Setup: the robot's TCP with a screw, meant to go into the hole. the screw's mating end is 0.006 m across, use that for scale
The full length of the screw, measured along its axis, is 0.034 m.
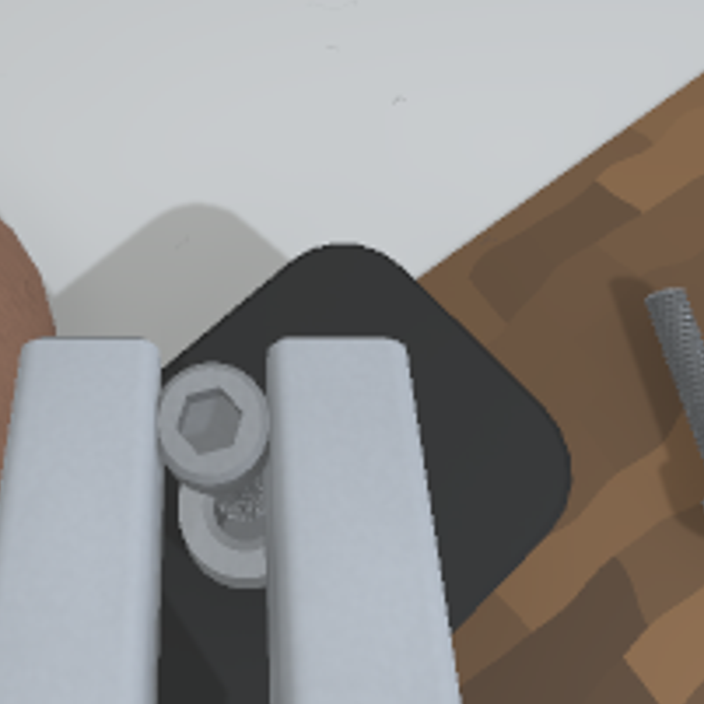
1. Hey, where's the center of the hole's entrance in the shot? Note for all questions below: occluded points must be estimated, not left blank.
(245, 505)
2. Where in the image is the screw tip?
(243, 492)
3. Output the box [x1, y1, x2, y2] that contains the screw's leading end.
[215, 463, 271, 522]
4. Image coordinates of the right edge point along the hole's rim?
(276, 505)
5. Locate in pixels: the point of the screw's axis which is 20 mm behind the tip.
(225, 454)
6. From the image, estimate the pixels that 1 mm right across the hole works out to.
9.3
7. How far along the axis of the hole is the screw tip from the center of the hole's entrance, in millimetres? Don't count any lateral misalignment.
Unclear from nearly end-on: roughly 0 to 13 mm. A side view would help.
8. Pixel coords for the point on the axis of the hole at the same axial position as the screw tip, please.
(243, 492)
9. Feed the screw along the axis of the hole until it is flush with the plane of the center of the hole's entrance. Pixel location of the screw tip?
(244, 505)
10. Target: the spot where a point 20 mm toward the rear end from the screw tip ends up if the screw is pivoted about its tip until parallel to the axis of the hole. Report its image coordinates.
(239, 444)
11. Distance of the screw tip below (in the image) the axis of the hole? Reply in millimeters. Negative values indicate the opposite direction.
0.0
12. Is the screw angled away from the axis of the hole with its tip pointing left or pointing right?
right
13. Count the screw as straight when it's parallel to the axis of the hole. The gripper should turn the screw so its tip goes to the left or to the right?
So the tip goes to the left.
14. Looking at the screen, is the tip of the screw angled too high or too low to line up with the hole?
Too high
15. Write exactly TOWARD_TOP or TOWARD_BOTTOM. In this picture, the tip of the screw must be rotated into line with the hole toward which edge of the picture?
TOWARD_BOTTOM
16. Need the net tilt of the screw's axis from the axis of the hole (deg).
4°
